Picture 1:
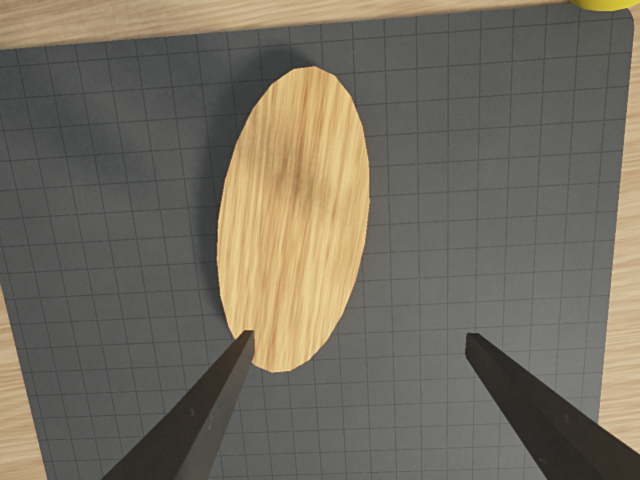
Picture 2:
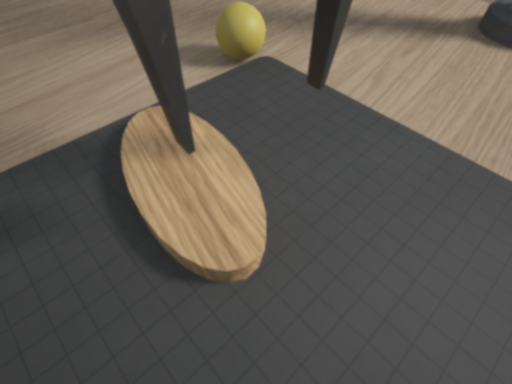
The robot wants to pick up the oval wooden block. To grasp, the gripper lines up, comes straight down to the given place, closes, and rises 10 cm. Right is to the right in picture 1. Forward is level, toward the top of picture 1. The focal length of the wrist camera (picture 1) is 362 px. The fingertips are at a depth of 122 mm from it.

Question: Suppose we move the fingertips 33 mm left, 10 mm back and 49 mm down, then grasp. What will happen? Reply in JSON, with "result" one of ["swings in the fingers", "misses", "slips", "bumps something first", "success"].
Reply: {"result": "success"}

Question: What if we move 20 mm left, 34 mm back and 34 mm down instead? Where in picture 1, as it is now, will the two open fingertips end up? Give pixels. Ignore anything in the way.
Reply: (227, 375) and (386, 378)

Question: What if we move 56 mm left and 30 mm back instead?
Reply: (103, 417) and (299, 421)

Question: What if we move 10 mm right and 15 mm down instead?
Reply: (288, 321) and (477, 323)

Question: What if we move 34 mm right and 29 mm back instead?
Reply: (354, 417) and (559, 421)

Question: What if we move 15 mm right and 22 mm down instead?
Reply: (304, 316) and (484, 318)

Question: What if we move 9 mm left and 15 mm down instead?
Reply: (238, 322) and (426, 324)
